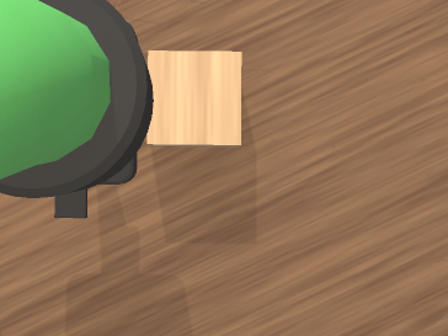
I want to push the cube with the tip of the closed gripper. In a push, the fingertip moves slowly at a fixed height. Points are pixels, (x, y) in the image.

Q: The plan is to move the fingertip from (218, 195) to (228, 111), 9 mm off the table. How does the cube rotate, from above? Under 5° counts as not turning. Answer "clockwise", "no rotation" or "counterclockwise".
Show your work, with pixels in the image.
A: In the image, it goes mostly up.
The center of mass is at (193, 101).
The push's line passes right of the center of mass.
Pushing up, right of the center of mass, turns it counterclockwise.
Answer: counterclockwise
